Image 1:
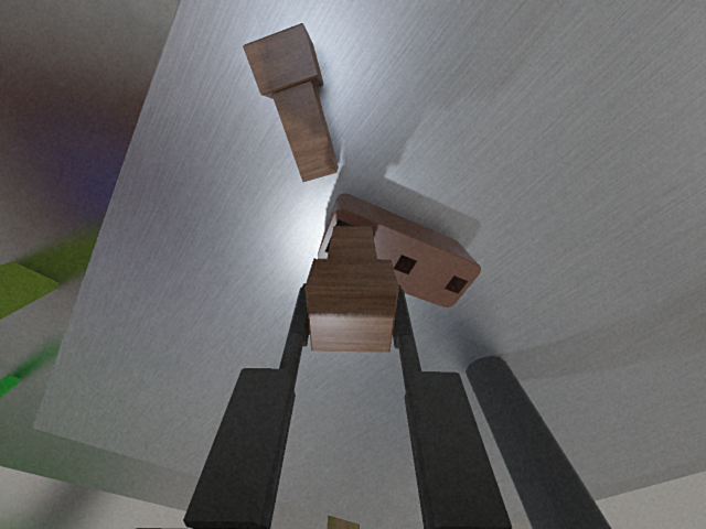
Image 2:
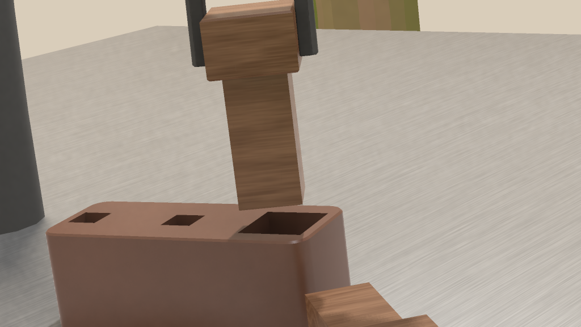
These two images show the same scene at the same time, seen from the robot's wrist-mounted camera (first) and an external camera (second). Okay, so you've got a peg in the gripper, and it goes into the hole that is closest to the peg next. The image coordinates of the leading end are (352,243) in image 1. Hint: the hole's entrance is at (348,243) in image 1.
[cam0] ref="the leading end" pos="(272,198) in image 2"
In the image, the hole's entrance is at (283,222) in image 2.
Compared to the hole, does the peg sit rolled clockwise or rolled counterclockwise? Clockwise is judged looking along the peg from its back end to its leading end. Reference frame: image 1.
counterclockwise
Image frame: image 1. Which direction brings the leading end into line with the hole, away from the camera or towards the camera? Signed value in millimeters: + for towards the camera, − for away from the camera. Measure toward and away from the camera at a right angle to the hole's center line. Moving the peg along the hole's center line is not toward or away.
-6
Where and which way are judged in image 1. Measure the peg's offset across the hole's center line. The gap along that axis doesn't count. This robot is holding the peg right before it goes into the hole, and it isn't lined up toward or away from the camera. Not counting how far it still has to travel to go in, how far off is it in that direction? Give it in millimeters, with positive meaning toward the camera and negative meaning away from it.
+6 mm
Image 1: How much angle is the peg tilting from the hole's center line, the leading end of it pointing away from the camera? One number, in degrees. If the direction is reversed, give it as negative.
0.0
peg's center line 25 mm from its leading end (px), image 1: (352,258)
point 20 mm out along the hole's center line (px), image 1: (348,253)
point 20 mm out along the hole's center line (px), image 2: (278,182)
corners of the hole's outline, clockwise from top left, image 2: (237,233), (267,211), (328,213), (300,235)
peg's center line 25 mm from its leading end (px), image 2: (266,147)
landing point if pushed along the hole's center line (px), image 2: (276,227)
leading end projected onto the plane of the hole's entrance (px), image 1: (352,236)
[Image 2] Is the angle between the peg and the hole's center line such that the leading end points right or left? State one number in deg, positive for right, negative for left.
0.0
